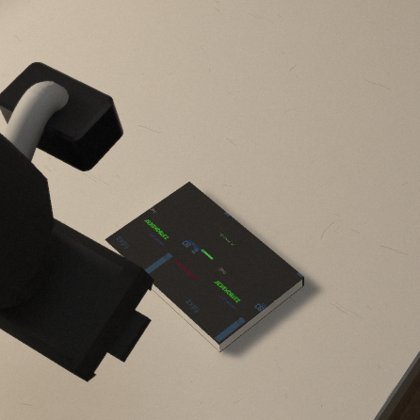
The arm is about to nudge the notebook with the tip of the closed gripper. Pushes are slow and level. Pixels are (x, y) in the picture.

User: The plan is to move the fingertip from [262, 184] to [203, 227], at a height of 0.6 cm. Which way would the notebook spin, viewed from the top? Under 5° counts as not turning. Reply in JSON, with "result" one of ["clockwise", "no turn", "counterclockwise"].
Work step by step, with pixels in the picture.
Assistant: In the picture, it goes mostly left.
The center of mass is at [203, 262].
The push's line passes above the center of mass.
Pushing left, above the center of mass, turns it counterclockwise.
Answer: {"result": "counterclockwise"}
